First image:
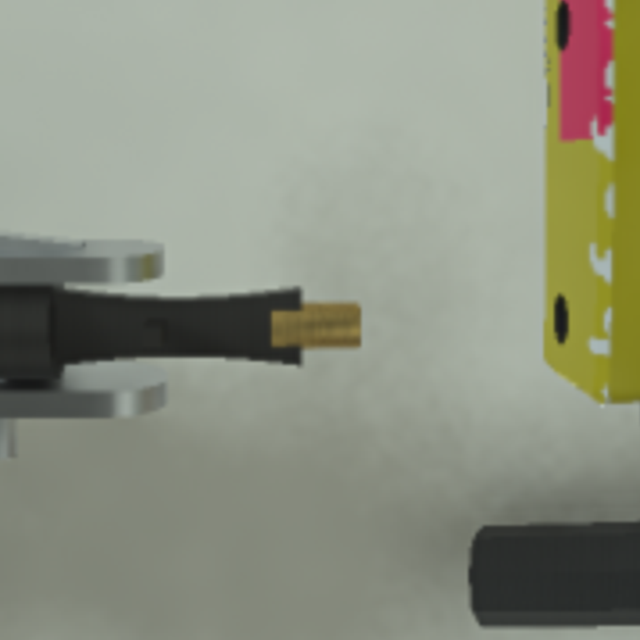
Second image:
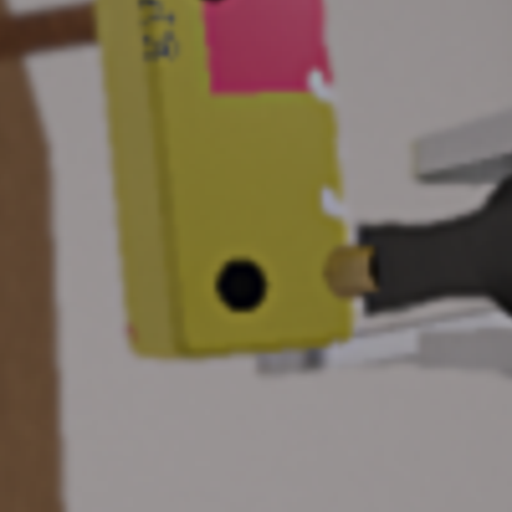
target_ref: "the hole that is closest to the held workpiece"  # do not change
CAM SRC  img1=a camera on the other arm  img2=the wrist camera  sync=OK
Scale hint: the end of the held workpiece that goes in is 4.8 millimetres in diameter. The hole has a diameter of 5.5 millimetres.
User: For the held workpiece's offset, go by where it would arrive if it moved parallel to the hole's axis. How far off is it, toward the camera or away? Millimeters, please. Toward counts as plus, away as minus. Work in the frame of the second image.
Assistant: -1 mm
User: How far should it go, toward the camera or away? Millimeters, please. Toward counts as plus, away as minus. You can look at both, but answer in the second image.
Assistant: +1 mm
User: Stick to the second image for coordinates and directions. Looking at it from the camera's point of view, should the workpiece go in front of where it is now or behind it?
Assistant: front
